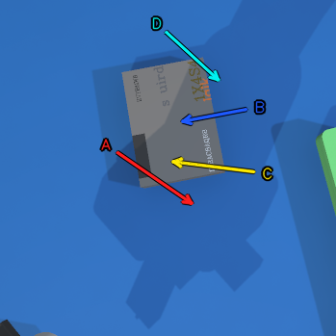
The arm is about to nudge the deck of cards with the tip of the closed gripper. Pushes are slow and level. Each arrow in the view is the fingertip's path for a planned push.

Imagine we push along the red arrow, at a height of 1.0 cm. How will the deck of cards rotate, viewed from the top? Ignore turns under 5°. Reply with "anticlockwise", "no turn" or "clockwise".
anticlockwise
